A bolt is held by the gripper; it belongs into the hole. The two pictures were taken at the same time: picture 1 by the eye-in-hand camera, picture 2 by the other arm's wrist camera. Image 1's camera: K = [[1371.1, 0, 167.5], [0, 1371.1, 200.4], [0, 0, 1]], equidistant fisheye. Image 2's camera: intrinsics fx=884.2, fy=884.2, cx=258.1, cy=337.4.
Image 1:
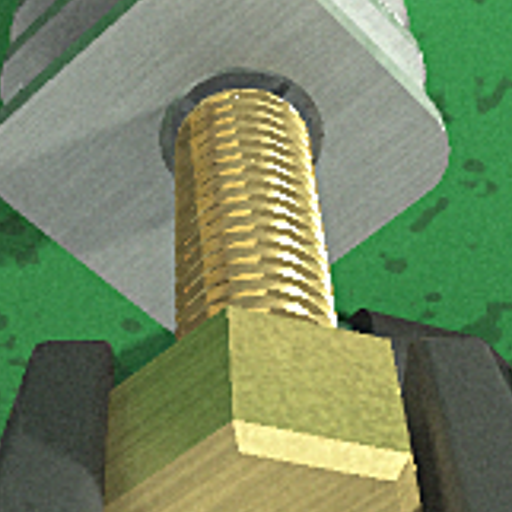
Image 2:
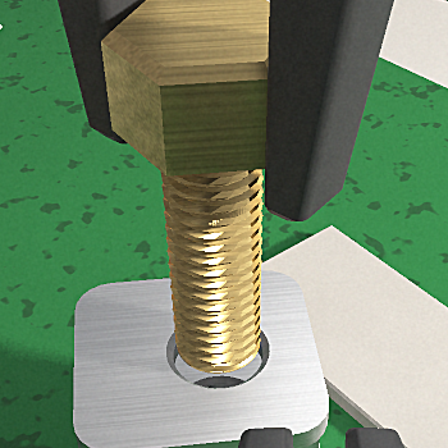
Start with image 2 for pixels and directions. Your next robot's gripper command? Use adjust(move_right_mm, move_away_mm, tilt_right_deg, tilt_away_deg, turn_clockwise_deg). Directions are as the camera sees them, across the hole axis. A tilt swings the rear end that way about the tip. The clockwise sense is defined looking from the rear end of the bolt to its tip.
adjust(-0.1, -0.1, 0, 0, 0)
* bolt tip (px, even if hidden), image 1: [242, 143]
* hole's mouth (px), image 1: [241, 138]
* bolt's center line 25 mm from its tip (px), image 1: [252, 275]
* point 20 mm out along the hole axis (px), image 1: [249, 239]
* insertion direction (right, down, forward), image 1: [0.00, -0.57, 0.82]
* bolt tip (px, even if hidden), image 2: [218, 344]
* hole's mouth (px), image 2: [217, 349]
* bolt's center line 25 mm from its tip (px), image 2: [214, 239]
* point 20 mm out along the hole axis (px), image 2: [215, 268]
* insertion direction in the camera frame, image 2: [-0.01, 0.70, 0.72]
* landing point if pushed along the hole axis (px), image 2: [218, 349]
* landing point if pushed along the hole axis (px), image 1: [241, 137]
